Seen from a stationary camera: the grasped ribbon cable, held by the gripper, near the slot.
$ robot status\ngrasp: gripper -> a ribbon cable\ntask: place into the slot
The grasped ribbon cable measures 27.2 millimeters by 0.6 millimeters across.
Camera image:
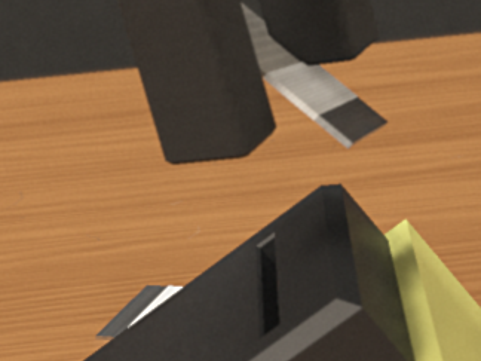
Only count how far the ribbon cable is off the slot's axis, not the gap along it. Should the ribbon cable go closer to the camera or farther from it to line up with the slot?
Farther
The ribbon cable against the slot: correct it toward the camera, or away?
away
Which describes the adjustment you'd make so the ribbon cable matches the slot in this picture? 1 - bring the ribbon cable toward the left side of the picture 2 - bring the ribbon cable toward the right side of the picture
1
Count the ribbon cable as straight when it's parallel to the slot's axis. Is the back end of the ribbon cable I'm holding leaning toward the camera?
No.
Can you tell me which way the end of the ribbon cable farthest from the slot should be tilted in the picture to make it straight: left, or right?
Right
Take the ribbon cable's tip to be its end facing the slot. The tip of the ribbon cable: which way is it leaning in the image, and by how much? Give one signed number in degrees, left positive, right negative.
-10°
